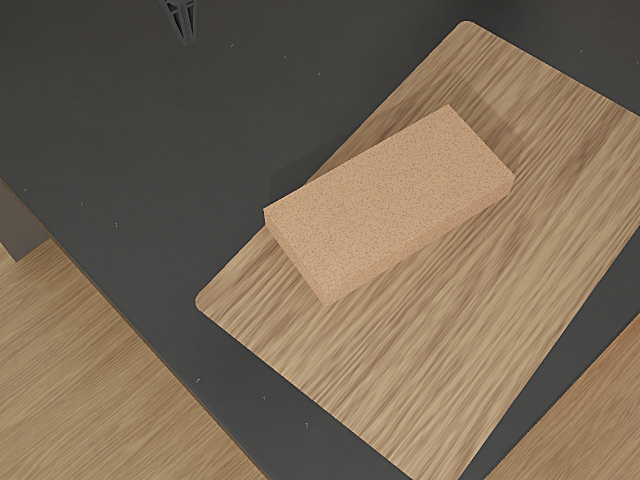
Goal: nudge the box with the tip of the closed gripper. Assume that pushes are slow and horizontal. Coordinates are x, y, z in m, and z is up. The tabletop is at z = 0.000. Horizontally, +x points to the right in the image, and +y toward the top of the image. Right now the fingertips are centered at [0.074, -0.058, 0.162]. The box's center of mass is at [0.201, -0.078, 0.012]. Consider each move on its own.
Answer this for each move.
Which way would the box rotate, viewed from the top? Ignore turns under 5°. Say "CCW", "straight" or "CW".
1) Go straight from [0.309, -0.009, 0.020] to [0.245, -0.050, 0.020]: straight
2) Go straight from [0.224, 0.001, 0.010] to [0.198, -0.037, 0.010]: straight
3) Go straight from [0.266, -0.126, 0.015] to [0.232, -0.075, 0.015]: CCW
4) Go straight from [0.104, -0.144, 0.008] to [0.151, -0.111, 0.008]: straight
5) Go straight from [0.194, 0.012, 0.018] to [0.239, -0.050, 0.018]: CW
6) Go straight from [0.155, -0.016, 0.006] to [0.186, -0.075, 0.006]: CCW
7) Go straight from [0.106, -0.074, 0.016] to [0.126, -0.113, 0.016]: CCW
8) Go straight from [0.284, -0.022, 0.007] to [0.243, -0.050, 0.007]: straight
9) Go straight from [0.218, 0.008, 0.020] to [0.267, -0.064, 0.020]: CW
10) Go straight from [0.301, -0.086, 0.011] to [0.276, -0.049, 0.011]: CCW
